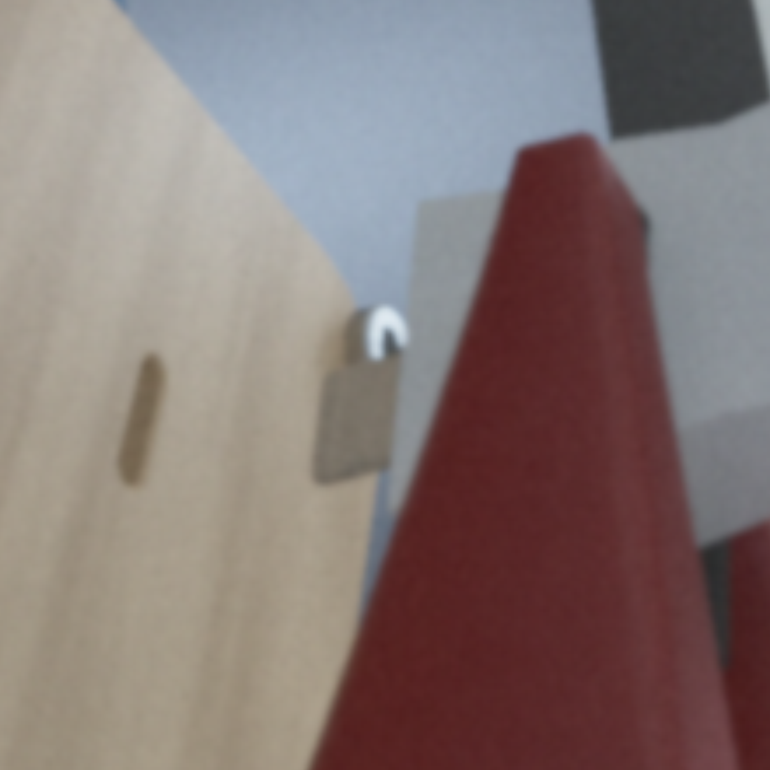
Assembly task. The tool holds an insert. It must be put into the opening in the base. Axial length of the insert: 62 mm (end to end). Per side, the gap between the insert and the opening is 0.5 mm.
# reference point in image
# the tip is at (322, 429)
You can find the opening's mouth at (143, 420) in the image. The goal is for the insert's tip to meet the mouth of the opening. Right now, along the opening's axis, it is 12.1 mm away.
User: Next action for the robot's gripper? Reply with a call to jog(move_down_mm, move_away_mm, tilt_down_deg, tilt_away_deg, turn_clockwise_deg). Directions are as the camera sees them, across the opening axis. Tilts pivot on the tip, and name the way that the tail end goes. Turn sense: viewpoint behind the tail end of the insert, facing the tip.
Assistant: jog(-2.6, 2.1, 3, 1, 1)
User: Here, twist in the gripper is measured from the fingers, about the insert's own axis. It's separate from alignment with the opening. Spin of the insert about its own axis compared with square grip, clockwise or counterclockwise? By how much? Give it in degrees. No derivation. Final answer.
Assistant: Counterclockwise, 1 deg
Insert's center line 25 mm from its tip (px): (745, 311)
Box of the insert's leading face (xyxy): [308, 368, 335, 491]
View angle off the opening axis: 57 deg
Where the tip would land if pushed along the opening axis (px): (130, 471)
